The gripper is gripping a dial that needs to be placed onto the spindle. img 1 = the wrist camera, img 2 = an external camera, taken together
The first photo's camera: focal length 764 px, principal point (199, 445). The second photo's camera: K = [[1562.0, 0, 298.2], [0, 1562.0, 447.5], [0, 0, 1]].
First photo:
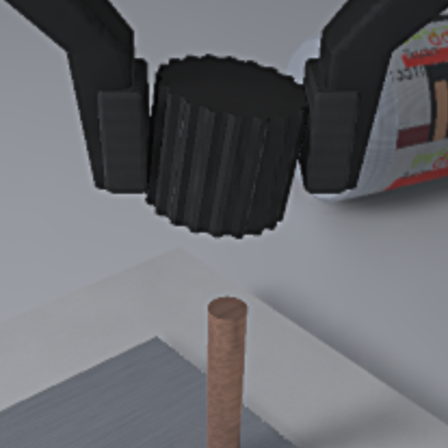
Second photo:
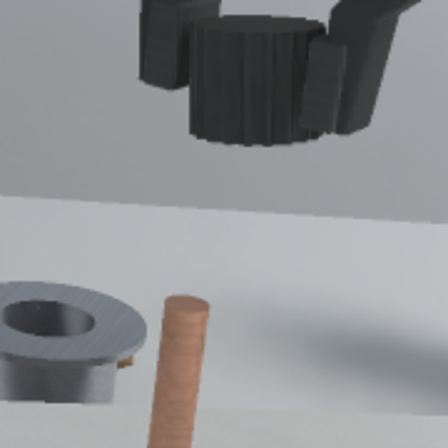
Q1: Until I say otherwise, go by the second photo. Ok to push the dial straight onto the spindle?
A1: No. Swing the dial's tail end 8° right and 4° to the near side, pivoting on its bottom. Move the dial 7.7 mm left and 8.8 mm to the near side. Then slide it straight on.
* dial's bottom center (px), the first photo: (214, 200)
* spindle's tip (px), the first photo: (227, 308)
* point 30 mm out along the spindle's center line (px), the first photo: (232, 157)
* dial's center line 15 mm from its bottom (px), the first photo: (231, 103)
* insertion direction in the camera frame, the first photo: [0.00, 0.70, 0.71]
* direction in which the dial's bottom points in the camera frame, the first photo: [-0.14, 0.69, 0.71]
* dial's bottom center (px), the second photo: (256, 132)
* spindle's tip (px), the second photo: (187, 303)
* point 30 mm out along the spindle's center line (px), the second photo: (209, 130)
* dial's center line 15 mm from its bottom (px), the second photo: (257, 40)
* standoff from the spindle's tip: 28.3 mm
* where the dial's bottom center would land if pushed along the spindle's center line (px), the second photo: (234, 291)
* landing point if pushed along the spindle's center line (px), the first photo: (212, 344)
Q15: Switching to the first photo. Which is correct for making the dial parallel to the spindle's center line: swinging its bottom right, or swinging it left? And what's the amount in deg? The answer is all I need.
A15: right, 8°
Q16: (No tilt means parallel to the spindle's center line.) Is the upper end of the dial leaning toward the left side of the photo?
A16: No
